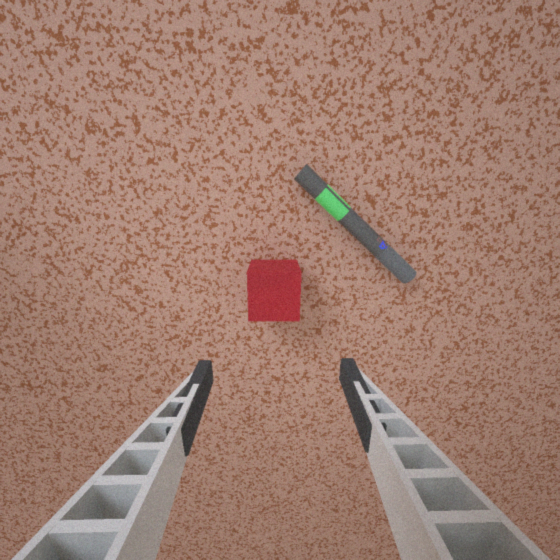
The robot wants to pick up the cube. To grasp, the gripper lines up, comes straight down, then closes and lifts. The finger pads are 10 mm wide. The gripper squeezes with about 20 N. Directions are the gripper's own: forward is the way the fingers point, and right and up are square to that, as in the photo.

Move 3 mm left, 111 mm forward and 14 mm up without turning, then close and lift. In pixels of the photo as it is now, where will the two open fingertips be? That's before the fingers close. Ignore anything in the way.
[238, 277] and [307, 276]

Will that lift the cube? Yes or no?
Yes

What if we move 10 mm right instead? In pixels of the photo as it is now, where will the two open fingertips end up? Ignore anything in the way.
[234, 370] and [360, 368]

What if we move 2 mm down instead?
[213, 373] and [339, 371]
